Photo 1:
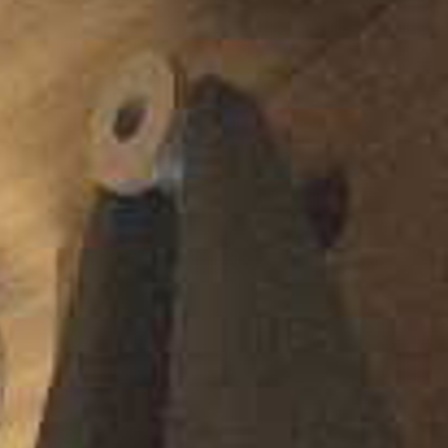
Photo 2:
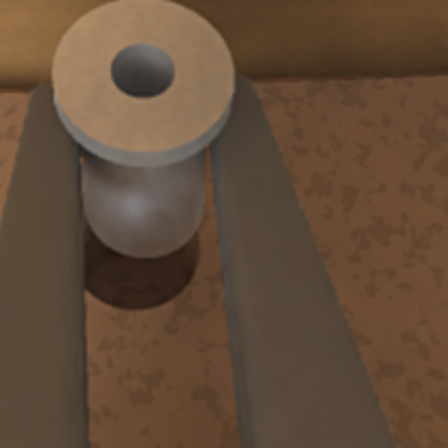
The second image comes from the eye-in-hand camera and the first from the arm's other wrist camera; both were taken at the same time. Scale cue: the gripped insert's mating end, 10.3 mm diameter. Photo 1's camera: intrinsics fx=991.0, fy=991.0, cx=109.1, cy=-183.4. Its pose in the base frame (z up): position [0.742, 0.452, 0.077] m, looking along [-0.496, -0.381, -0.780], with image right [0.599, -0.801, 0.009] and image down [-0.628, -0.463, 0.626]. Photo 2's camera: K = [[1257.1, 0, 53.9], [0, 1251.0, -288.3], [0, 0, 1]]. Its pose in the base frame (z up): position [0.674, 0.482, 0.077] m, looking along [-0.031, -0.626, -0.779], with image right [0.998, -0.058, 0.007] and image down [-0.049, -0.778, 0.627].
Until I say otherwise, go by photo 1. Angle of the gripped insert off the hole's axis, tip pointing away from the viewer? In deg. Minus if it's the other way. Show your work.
Tip at x=268, y=178
10 mm back along its center line: x=196, y=146
If it were straight, that would be at x=196, y=147
The difference has a component of 0.5 px toward the viewer
At about 5.7 px/mm, that's 0.5 / 5.7 = 0.1 mm
Its back end leans asin(0.1 / 10) = 1° that way, so its tip points away from the viewer
Answer: 1
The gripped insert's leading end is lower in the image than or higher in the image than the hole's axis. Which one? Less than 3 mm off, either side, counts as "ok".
ok
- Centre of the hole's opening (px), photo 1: x=309, y=205
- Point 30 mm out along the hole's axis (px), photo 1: x=86, y=109
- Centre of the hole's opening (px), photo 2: x=133, y=244
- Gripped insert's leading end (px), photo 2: x=143, y=200
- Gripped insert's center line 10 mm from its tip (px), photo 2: x=143, y=135
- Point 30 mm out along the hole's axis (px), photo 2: x=126, y=39
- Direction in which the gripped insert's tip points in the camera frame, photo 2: [0.05, 0.78, 0.63]
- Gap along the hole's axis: 6.9 mm
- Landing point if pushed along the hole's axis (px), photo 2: x=144, y=241
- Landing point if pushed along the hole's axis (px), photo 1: x=315, y=199
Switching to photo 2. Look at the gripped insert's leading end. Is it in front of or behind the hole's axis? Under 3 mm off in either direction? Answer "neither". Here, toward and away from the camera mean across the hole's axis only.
neither
